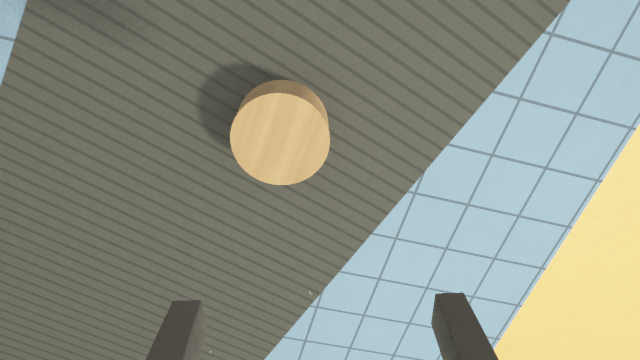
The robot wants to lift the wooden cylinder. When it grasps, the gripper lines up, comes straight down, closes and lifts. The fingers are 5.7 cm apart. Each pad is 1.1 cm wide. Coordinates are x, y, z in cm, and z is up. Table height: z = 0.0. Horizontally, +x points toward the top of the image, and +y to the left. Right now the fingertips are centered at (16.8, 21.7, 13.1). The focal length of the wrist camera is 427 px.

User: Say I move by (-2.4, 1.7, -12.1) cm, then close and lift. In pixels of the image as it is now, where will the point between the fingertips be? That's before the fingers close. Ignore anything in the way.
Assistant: (281, 174)

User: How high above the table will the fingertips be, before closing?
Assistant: 1.0 cm

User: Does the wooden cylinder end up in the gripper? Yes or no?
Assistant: No

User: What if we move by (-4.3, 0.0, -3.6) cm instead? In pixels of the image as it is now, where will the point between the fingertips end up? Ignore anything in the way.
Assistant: (317, 324)

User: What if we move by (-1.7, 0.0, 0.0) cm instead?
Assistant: (319, 358)

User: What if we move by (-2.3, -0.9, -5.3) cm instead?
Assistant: (340, 252)

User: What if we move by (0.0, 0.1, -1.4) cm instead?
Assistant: (313, 275)

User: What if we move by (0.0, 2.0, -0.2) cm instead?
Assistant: (241, 308)

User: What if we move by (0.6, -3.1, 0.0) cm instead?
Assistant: (444, 293)
